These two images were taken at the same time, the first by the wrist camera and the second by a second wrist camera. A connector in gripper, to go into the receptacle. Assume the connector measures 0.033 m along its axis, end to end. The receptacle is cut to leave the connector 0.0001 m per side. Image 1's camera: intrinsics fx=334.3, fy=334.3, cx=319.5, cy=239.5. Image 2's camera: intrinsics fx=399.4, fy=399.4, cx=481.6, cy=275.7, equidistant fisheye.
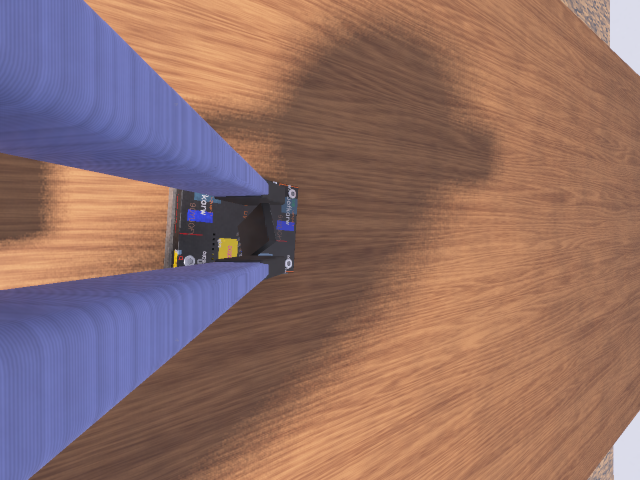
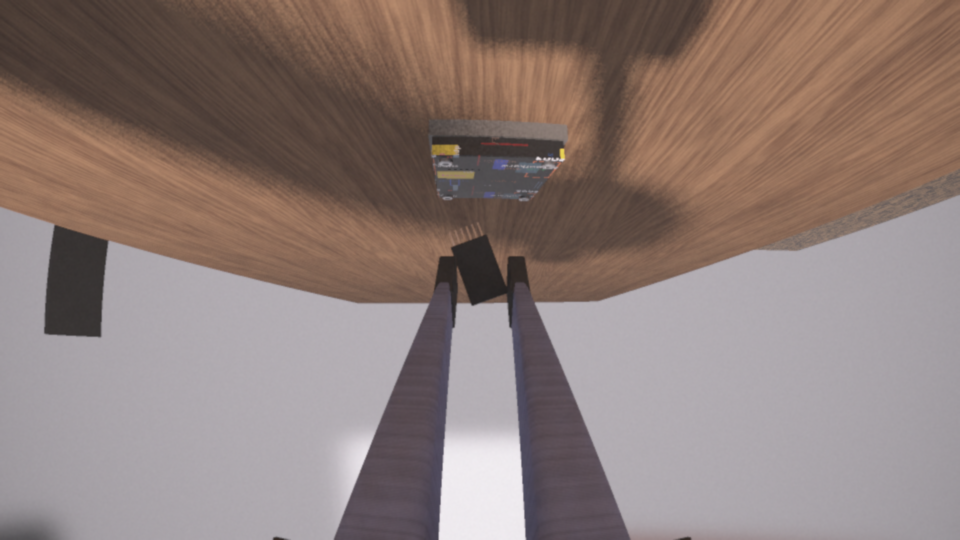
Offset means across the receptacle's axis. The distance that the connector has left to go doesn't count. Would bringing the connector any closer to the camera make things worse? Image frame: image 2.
No
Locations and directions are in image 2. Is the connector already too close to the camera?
No
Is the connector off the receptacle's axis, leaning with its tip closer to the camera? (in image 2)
No
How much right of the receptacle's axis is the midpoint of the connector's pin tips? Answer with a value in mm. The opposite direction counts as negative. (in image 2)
-0.1
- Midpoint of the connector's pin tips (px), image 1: [238, 248]
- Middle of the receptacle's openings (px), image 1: [213, 246]
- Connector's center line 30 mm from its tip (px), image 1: [266, 223]
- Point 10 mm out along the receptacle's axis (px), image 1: [221, 247]
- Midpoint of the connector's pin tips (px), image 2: [463, 227]
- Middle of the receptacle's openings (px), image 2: [464, 169]
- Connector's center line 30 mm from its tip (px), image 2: [487, 293]
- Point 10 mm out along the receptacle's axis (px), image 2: [463, 191]
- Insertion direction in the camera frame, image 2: [0.00, -1.00, 0.05]
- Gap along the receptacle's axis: 25.7 mm
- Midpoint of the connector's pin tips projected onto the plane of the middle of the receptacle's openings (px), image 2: [464, 170]
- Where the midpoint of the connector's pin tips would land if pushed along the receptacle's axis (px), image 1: [215, 246]
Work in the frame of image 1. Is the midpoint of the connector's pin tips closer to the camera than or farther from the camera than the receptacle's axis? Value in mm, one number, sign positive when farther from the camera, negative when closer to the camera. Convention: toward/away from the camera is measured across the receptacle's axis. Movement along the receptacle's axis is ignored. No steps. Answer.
+1.0
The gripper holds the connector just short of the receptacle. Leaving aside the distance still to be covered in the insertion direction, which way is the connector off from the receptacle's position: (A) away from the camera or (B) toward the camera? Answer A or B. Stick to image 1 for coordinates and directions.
A
